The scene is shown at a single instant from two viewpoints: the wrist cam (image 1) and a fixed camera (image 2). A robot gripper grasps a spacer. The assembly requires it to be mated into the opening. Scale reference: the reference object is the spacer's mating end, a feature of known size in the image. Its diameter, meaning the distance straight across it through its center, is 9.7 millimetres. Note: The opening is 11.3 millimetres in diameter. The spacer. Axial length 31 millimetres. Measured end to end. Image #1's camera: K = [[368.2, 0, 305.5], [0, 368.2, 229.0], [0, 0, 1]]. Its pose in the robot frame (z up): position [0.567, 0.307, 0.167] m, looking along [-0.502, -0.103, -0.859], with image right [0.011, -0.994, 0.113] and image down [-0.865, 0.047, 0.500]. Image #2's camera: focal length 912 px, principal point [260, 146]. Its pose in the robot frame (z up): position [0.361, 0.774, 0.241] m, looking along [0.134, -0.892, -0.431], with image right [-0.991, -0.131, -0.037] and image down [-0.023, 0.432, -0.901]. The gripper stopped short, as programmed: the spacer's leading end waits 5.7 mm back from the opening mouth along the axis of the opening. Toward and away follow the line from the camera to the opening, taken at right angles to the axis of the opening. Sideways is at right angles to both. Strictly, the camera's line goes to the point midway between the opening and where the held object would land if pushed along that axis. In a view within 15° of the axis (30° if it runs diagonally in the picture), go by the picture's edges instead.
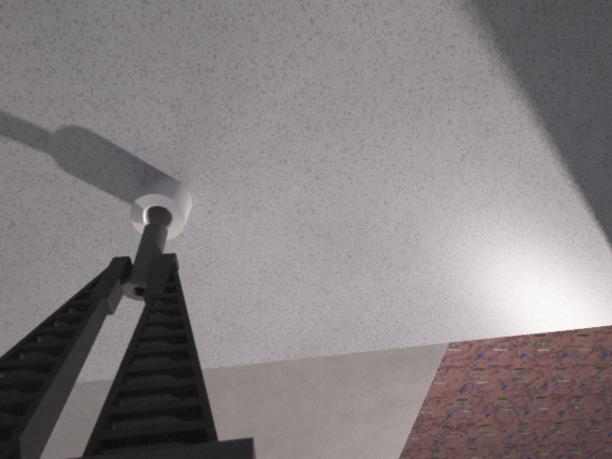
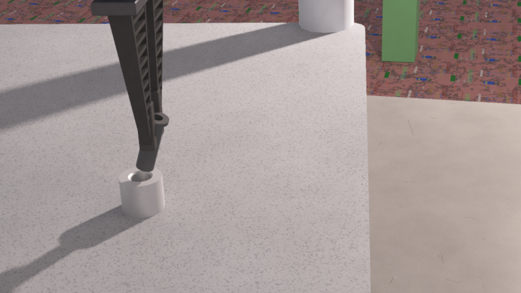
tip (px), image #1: [156, 230]
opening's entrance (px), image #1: [158, 218]
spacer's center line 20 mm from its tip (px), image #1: [145, 268]
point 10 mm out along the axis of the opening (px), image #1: [152, 229]
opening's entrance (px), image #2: [140, 176]
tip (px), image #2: [144, 166]
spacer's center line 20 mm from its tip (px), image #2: [152, 134]
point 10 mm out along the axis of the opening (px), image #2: [138, 159]
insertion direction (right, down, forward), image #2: [0.04, 0.90, 0.43]
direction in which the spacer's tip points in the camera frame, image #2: [-0.26, 0.84, 0.48]
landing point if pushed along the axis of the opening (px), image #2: [145, 176]
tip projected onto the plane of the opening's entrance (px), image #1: [159, 224]

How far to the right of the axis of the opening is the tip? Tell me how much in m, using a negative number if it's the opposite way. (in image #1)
0.002

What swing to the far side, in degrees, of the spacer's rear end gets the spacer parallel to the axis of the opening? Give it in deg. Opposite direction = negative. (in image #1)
-16

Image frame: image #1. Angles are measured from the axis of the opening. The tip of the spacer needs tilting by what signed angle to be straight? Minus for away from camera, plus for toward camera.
-16°

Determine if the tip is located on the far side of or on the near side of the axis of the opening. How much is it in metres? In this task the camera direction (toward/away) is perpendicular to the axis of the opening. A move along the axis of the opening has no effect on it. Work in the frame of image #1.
0.003 m to the far side

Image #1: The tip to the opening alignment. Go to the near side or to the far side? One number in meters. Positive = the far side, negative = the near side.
-0.003

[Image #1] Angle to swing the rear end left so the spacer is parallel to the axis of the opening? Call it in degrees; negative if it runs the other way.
7

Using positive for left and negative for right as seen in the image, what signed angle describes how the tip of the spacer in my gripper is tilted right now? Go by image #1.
7°
